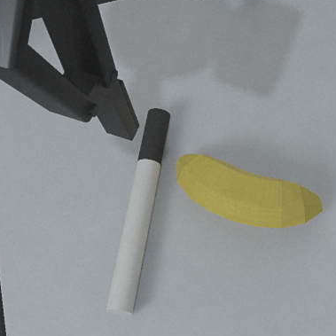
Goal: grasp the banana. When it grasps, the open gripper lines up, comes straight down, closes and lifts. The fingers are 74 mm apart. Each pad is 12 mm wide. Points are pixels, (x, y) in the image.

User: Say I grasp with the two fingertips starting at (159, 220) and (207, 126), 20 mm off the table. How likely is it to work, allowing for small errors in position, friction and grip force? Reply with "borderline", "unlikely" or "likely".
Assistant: borderline
